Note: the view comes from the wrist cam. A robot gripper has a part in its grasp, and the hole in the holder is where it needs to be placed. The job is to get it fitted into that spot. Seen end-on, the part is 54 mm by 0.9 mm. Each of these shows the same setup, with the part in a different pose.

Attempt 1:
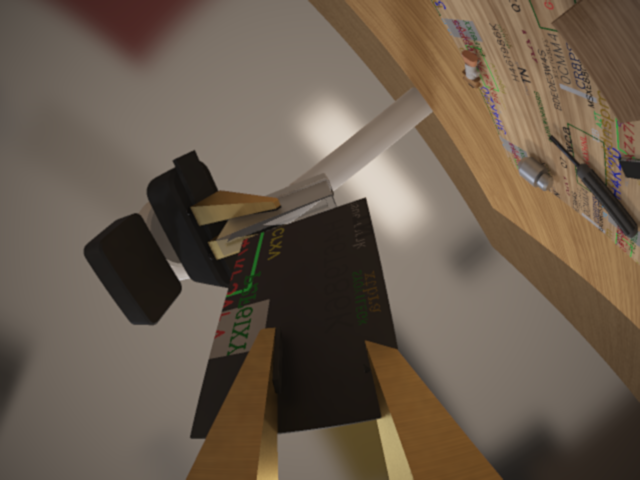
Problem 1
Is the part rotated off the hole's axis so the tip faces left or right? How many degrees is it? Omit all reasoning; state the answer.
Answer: right, 2°
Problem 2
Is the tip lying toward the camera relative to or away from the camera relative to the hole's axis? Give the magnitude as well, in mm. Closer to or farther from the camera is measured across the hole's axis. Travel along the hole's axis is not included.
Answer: toward, 13.3 mm
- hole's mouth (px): (275, 225)
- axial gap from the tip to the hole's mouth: 28.6 mm

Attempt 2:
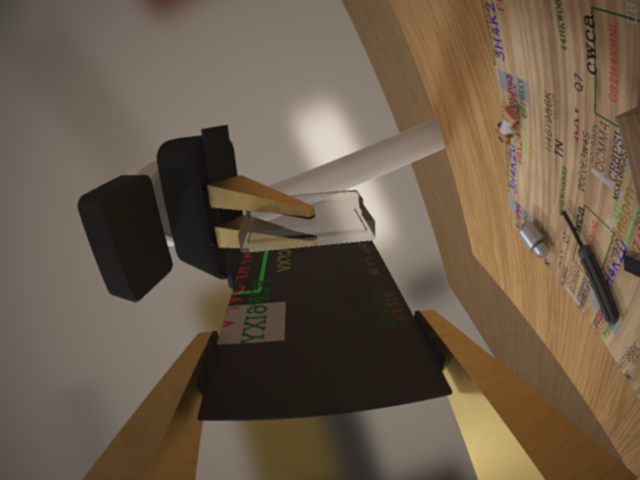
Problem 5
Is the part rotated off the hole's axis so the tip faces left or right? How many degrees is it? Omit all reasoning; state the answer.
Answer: 0°
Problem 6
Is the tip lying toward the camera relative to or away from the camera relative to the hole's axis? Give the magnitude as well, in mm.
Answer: 0.0 mm
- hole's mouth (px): (307, 236)
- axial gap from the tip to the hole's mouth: 12.4 mm

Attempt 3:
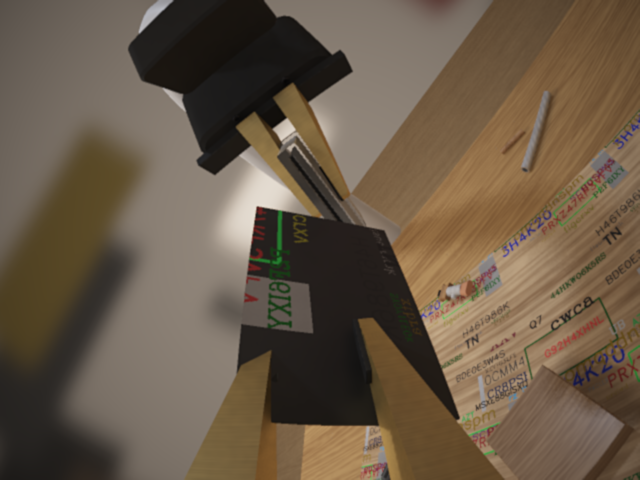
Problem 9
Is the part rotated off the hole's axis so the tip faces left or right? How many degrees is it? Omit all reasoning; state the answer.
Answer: 0°
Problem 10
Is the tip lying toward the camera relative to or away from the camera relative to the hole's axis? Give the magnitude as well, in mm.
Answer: away, 0.5 mm
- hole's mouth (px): (329, 207)
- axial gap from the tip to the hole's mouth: 12.0 mm
